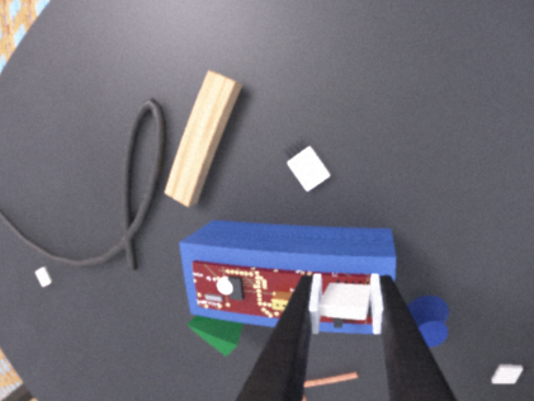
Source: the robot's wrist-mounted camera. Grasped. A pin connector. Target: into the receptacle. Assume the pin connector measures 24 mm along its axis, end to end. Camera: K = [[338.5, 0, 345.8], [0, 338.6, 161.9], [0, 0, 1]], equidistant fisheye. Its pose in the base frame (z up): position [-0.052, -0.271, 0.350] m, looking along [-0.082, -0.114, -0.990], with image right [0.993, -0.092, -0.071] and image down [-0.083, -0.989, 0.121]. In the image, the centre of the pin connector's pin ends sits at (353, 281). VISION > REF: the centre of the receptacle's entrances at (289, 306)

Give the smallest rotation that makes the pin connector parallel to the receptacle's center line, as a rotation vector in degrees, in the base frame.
[5, 5, 0]
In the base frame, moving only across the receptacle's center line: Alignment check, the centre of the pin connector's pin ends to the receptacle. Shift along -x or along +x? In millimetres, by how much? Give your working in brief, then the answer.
Move right ≈ -19.8 mm, along [0.93, -0.36, 0.00]
Move to the far side ≈ 24.3 mm, along [-0.36, -0.93, 0.00]
x: -19.8 × 0.93 + 24.3 × -0.36 = -27.2 mm
Answer: -x, 27.2 mm
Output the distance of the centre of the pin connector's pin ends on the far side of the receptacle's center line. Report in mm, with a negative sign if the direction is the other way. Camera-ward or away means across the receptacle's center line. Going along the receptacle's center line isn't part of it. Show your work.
Tip at (353, 281), receptacle at (289, 306)
Gap along the axis ≈ 9.9 mm
Pushed straight in, it lands at (354, 269)
Its miss has a component of 53.6 px to the near side
Scale that way ≈ 2.21 px/mm
Offset = 53.6 / 2.21 = 24.3 mm
Answer: -24.3
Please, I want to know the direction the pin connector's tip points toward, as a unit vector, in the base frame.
[0.08, -0.09, -0.99]
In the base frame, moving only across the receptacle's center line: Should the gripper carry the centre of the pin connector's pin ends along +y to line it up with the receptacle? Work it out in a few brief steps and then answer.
Move right ≈ -19.8 mm, along [0.93, -0.36, 0.00]
Move to the far side ≈ 24.3 mm, along [-0.36, -0.93, 0.00]
y: -19.8 × -0.36 + 24.3 × -0.93 = -15.5 mm
Answer: no
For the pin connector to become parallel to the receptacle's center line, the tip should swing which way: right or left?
left
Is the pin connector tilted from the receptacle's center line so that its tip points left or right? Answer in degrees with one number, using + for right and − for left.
6
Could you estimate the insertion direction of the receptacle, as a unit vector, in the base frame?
[0.00, 0.00, -1.00]
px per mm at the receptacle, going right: 2.5
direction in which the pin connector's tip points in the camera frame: [0.16, -0.04, 0.99]
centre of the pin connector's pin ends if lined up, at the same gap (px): (284, 319)
